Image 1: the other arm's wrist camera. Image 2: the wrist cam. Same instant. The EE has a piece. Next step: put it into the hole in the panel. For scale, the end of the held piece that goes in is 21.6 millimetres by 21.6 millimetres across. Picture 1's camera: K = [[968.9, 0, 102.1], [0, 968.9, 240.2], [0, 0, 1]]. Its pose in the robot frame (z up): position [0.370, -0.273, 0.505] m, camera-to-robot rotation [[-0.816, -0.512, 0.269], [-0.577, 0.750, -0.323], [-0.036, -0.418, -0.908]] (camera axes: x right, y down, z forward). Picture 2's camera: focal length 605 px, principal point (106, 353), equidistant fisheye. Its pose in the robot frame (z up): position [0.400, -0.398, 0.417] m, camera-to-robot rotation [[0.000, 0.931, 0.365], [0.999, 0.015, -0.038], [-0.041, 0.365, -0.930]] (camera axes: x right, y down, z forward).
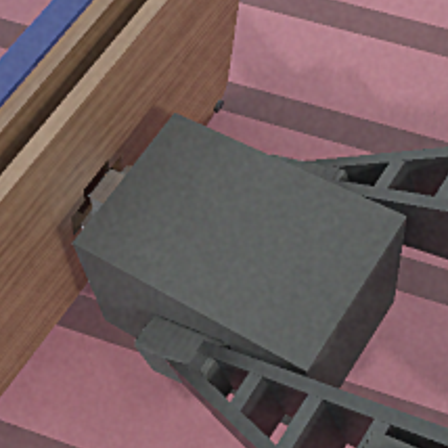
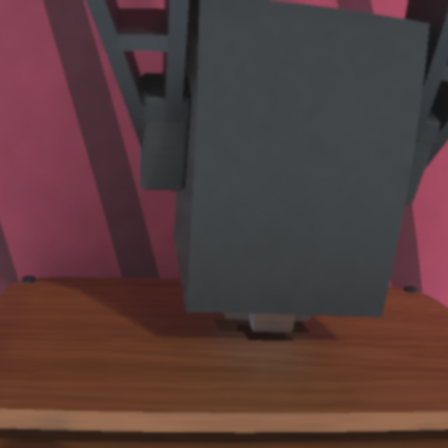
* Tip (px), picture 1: (106, 204)
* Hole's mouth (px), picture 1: (98, 194)
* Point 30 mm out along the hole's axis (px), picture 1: (192, 252)
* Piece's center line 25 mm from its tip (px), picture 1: (184, 244)
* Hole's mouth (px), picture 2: (261, 324)
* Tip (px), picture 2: (263, 311)
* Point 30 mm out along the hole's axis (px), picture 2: (270, 204)
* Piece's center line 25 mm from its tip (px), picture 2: (275, 216)
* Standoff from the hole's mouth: 0.0032 m
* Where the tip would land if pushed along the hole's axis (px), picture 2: (262, 323)
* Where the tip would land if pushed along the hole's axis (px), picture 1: (96, 198)
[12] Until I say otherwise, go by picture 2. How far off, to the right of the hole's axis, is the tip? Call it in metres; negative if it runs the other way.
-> 0.0004
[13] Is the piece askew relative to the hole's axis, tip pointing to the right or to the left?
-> Left
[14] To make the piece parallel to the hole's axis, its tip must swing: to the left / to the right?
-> Right
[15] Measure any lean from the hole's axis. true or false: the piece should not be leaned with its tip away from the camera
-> true
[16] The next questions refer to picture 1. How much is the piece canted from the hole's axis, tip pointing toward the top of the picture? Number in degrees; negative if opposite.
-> -4
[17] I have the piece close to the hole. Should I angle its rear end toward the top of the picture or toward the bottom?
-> Bottom
